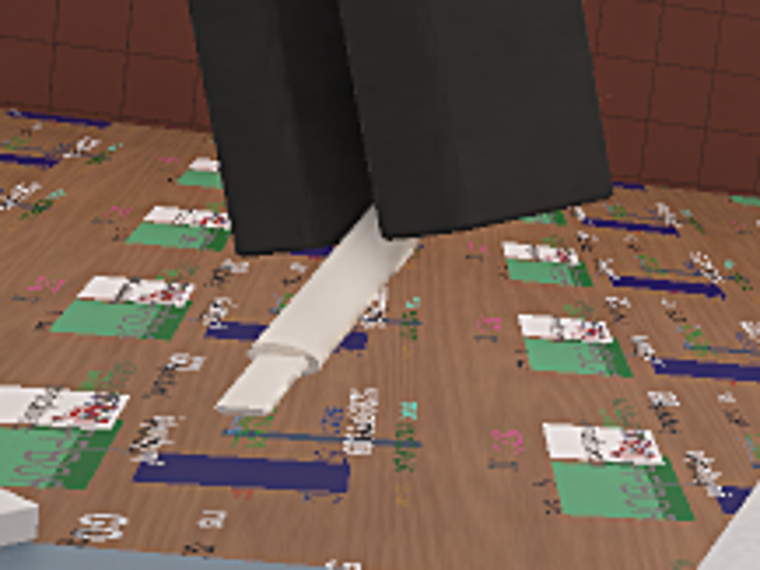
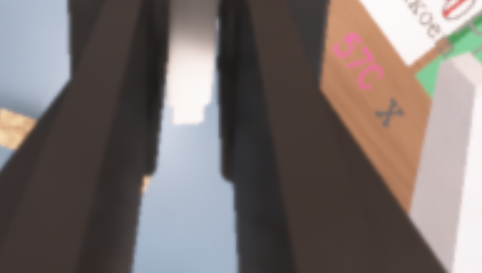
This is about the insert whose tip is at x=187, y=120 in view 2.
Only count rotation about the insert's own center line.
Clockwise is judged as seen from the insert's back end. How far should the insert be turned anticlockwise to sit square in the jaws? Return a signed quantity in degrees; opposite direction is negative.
-9.4
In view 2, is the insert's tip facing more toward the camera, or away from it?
away
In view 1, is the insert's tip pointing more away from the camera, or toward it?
toward
